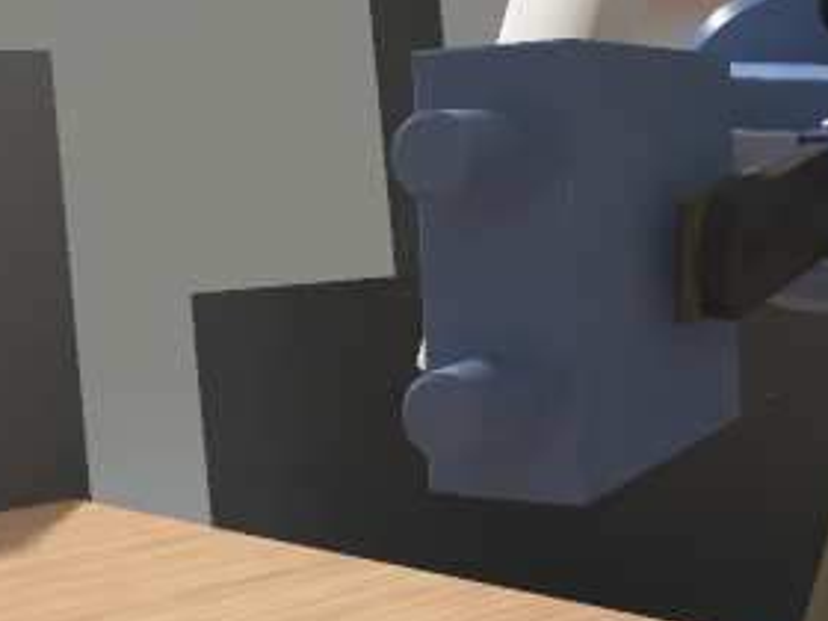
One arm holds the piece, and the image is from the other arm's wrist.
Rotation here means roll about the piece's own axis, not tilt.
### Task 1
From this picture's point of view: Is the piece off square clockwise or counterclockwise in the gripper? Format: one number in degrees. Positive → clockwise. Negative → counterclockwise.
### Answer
-5

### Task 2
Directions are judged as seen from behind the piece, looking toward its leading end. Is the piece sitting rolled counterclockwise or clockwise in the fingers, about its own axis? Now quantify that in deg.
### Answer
5° clockwise
